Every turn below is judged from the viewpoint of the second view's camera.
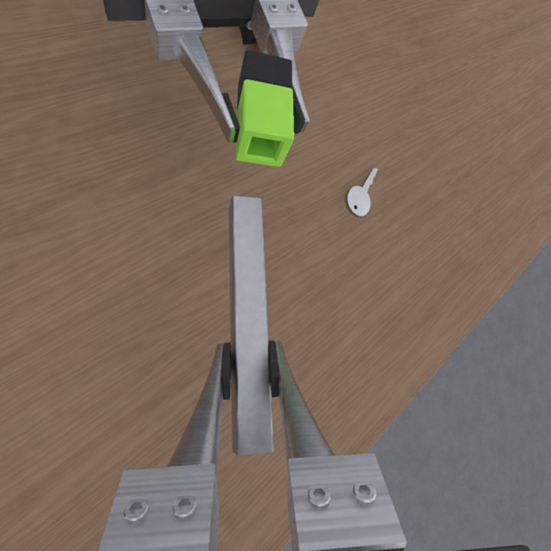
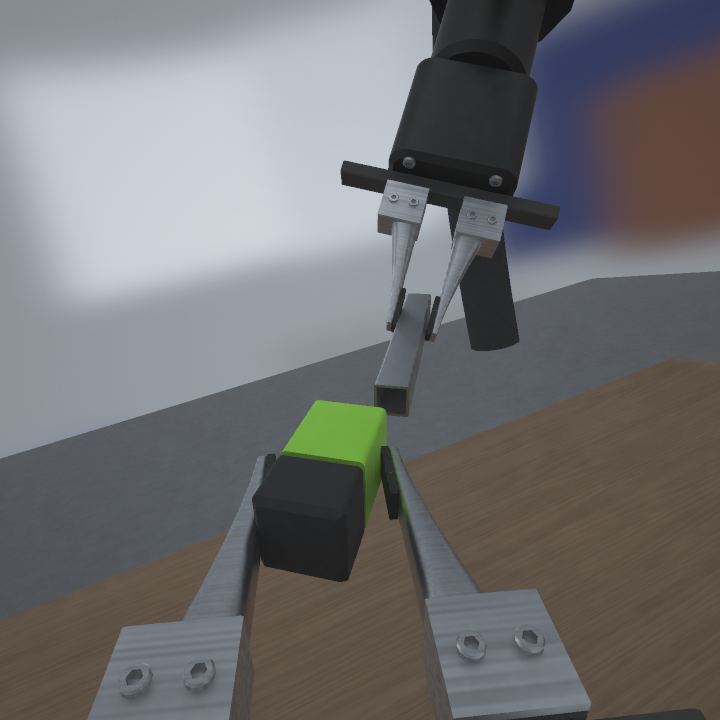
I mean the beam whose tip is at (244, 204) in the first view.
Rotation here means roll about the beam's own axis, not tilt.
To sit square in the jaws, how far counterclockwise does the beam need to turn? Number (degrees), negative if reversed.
-12
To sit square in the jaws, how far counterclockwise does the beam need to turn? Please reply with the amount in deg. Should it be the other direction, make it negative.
-12
